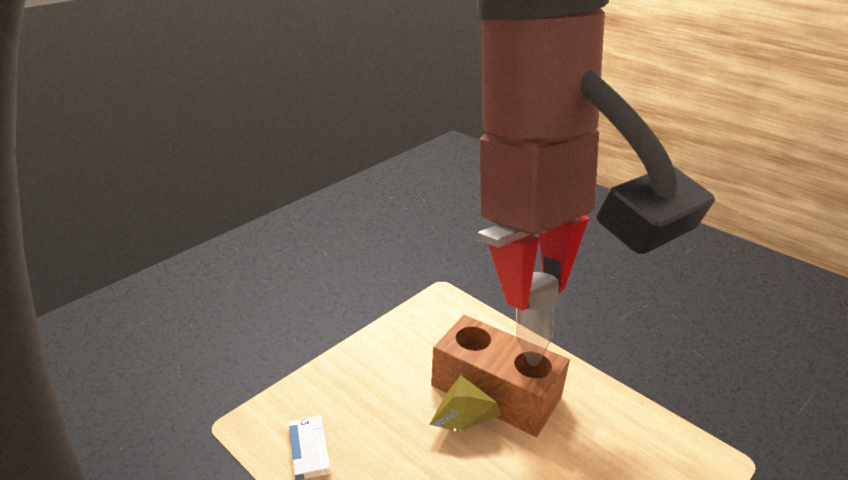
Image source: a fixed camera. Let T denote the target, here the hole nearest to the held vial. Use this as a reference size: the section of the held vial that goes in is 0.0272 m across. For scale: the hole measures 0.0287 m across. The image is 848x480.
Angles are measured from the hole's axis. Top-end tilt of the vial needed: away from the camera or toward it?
The top end needs tilting 10° toward the camera.
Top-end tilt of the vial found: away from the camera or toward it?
The top end is tilted 10° away from the camera.
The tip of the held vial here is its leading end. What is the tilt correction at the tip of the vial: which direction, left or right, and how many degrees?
Left, 7°
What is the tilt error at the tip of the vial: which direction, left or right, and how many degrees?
Right, 7°
